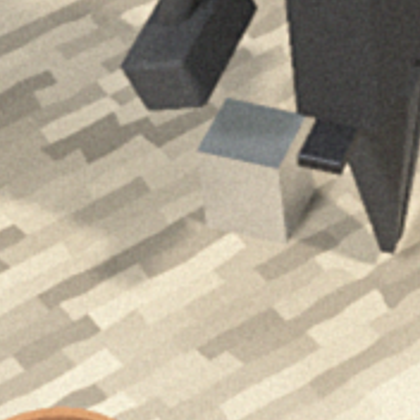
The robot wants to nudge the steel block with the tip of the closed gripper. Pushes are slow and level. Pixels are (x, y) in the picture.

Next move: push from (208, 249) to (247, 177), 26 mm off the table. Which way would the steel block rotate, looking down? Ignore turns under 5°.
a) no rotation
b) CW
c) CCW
a
